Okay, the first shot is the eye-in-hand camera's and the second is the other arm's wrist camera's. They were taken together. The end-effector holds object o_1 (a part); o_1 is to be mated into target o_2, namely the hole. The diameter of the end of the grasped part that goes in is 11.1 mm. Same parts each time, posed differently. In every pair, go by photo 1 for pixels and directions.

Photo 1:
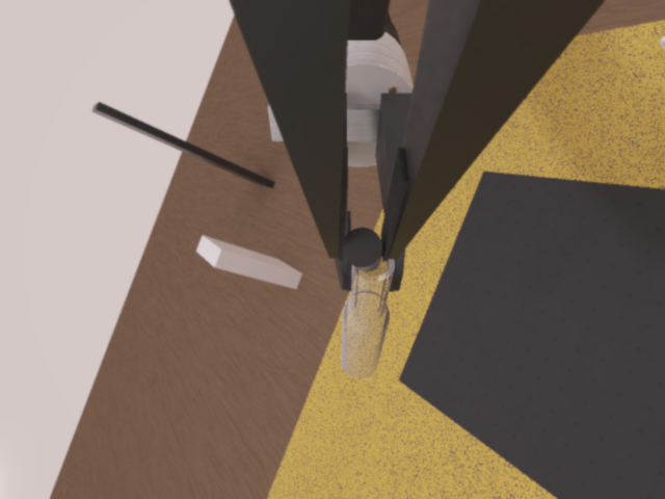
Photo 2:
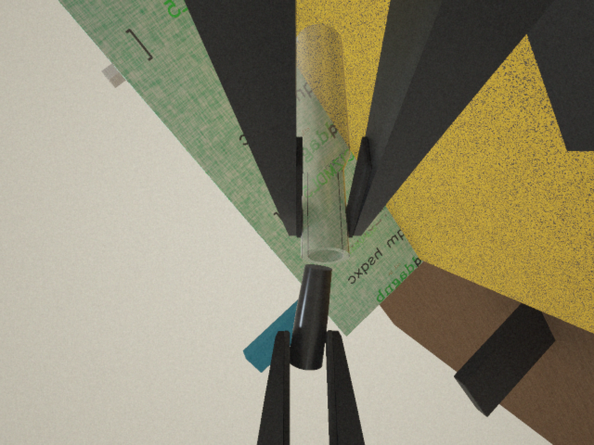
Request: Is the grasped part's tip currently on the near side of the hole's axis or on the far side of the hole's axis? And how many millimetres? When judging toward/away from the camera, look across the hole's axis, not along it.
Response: 1.2 mm to the near side

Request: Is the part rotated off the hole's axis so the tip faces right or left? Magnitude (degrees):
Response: 3 deg right

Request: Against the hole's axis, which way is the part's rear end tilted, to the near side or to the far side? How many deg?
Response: 29 deg to the near side

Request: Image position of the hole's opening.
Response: [373, 263]

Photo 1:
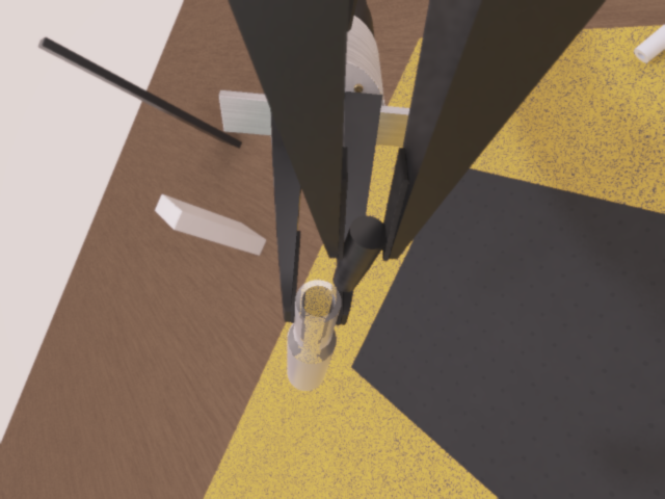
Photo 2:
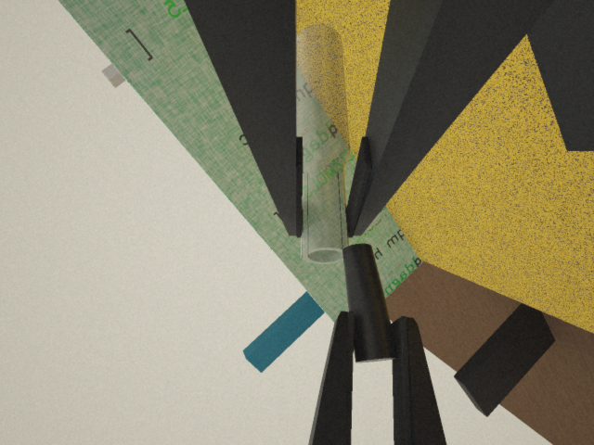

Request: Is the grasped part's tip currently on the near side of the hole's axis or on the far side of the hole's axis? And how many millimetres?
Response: 10.0 mm to the far side

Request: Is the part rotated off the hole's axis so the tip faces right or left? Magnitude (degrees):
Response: 5 deg left

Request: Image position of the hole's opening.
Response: [318, 300]

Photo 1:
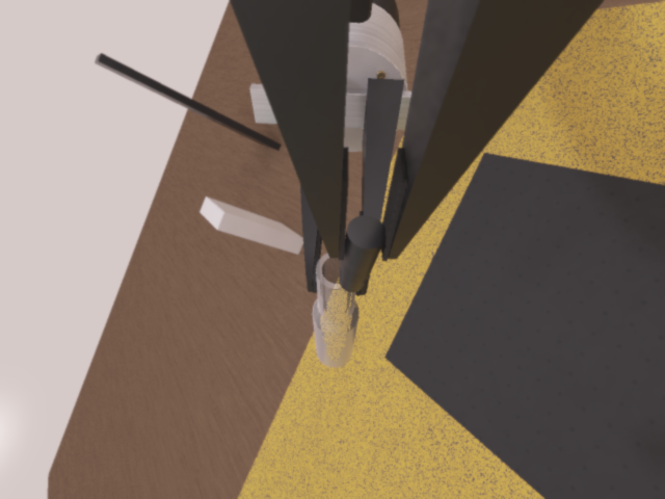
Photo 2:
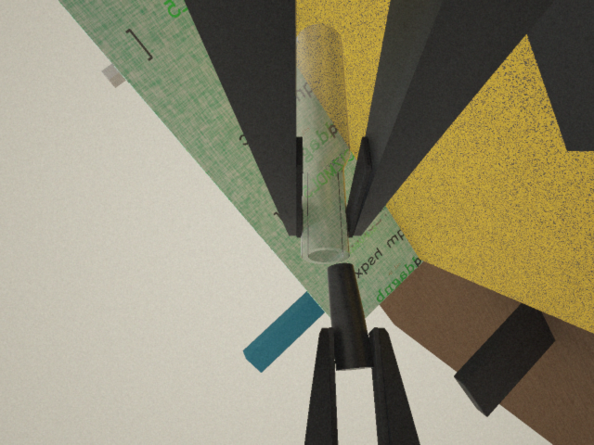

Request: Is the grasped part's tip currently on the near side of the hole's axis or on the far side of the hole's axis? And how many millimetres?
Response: 5.3 mm to the near side

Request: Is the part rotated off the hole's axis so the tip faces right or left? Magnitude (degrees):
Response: 5 deg left

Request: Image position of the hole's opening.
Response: [337, 269]

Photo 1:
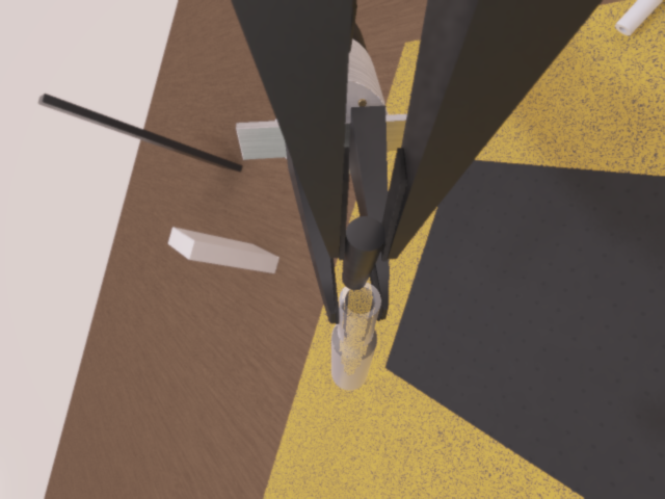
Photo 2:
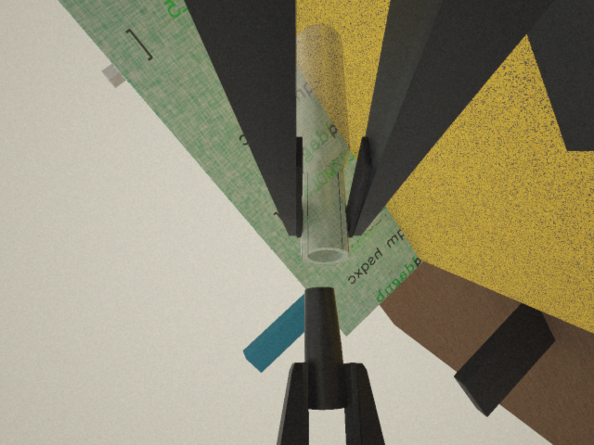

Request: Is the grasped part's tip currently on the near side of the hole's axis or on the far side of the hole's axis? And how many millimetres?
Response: 2.4 mm to the far side

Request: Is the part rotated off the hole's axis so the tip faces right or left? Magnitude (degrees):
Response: 3 deg left

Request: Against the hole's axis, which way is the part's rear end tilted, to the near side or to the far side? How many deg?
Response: 4 deg to the near side

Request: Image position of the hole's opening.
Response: [360, 299]

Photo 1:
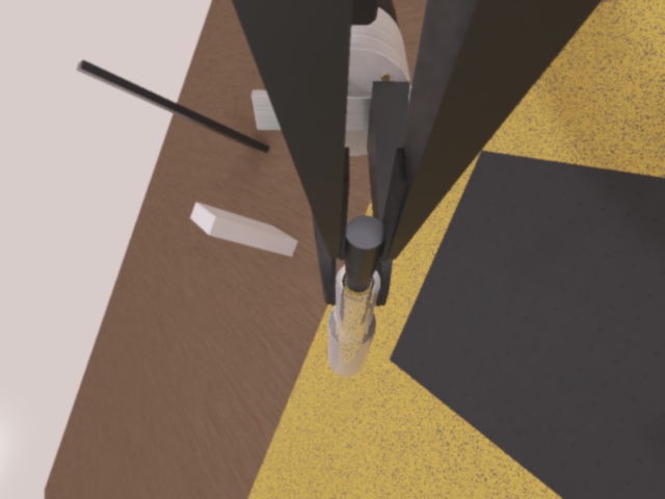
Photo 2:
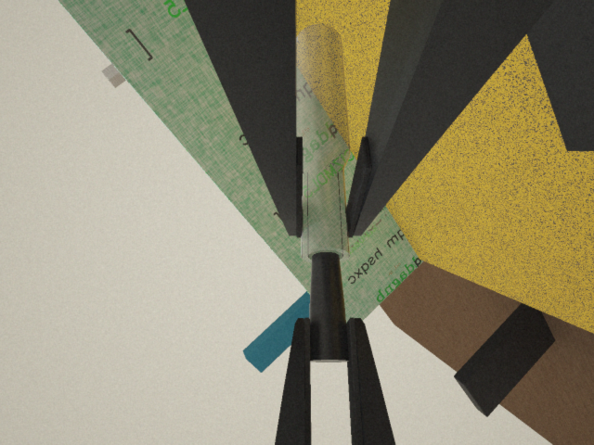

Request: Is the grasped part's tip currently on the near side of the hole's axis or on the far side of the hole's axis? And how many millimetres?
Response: 0.0 mm

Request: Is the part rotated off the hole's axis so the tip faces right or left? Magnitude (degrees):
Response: 0 deg

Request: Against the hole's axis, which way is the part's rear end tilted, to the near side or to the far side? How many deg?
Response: 0 deg

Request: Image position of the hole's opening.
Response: [358, 281]

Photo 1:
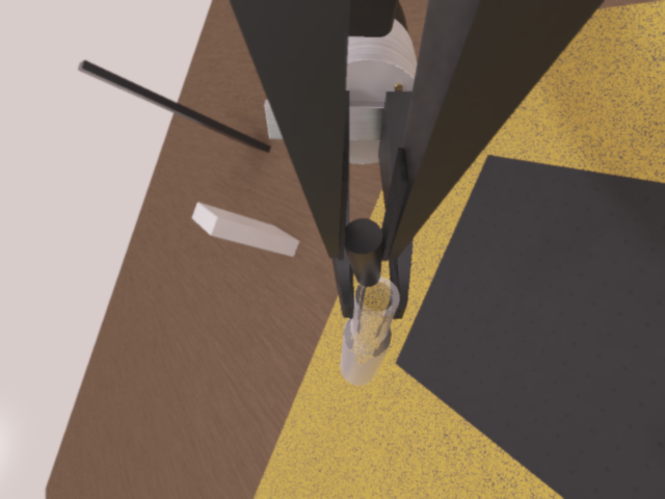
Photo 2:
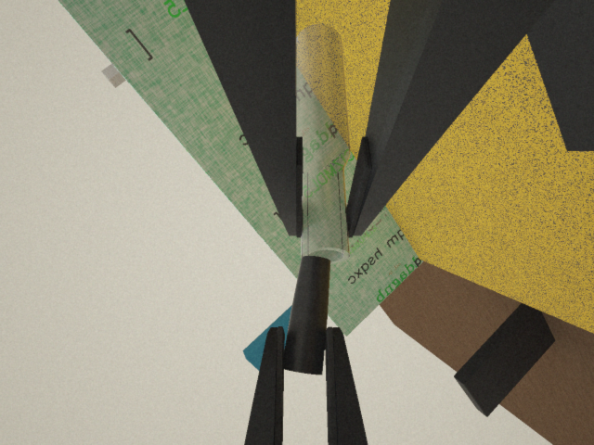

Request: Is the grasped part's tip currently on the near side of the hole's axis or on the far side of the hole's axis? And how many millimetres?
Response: 5.7 mm to the far side

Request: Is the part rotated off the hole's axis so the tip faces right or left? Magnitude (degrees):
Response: 6 deg right

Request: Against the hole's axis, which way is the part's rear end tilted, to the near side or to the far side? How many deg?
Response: 8 deg to the near side

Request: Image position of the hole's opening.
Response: [377, 296]
